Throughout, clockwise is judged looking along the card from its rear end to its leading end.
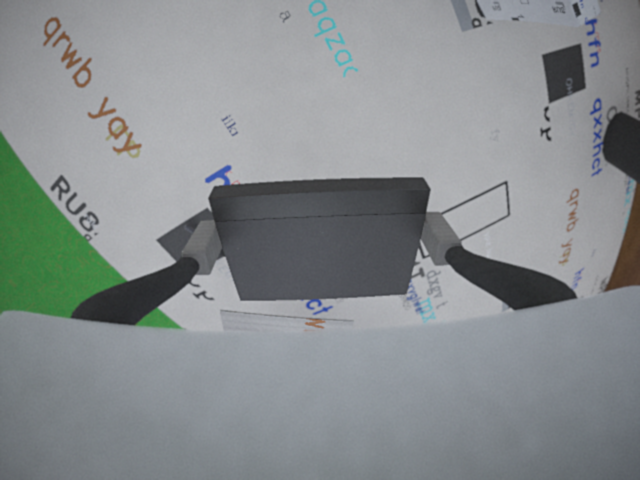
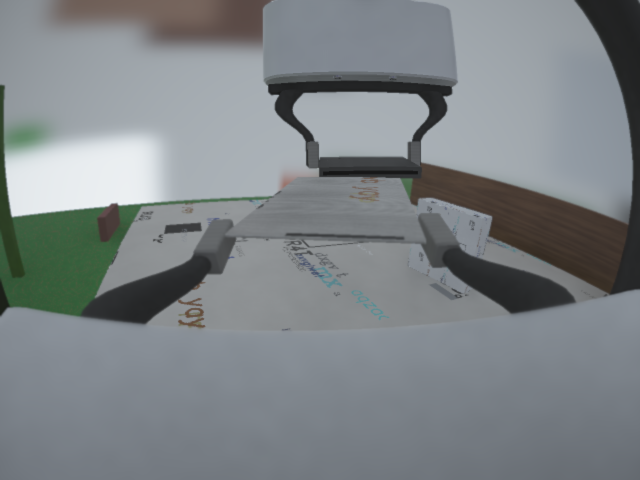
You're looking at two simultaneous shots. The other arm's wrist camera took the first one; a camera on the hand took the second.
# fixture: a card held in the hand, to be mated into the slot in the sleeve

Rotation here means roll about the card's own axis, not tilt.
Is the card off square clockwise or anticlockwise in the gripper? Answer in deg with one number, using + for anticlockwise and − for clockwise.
0

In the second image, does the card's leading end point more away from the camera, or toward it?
Away
